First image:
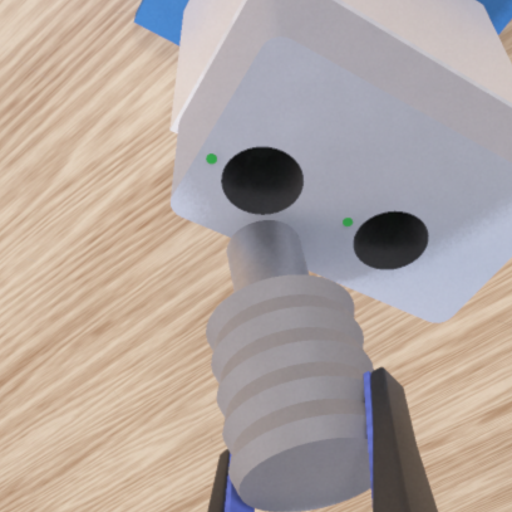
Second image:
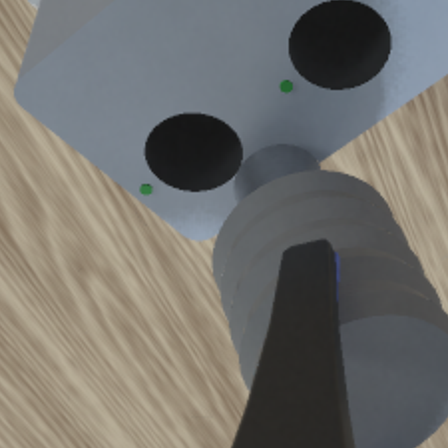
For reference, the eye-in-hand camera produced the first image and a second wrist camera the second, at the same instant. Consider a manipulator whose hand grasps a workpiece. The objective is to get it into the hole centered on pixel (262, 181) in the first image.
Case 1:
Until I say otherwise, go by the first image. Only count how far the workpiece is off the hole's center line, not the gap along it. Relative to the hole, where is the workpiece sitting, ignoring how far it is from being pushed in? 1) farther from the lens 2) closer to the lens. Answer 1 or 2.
1
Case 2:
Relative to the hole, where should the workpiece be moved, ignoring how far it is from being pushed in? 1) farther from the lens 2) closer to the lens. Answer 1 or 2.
2
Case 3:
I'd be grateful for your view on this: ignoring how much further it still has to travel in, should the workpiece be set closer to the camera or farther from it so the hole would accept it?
closer
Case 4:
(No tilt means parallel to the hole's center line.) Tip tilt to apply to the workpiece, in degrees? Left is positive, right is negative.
-9°
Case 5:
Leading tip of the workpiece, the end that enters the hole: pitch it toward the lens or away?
Away
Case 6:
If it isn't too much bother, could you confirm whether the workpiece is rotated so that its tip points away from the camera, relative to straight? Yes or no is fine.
No
